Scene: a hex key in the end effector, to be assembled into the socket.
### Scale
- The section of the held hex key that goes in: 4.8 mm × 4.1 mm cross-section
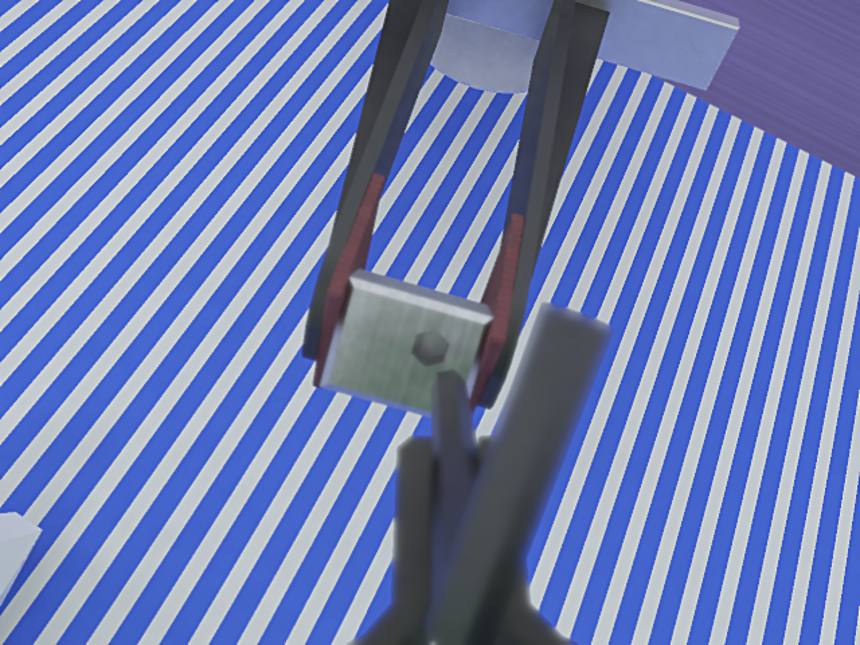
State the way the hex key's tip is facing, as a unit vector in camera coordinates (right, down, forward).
[0.00, -0.17, 0.99]

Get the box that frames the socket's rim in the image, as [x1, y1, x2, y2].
[411, 329, 448, 366]

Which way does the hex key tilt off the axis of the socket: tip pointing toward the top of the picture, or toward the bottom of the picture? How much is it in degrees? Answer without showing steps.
2° up

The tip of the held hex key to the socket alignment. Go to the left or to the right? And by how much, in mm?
3 mm left

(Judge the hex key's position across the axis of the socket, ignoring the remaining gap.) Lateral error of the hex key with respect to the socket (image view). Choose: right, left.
Right

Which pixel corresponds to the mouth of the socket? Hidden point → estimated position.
(430, 348)

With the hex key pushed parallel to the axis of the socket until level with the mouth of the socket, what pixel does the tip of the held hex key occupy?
(448, 375)

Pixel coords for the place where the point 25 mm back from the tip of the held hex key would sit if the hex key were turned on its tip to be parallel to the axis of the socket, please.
(452, 437)

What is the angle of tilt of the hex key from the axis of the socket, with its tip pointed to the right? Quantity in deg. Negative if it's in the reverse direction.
-1

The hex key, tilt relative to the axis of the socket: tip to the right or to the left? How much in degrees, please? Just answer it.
1° left

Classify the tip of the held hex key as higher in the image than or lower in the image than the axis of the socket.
Lower

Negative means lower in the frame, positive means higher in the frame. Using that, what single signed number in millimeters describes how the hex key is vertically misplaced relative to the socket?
-4 mm

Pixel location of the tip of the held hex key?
(448, 384)
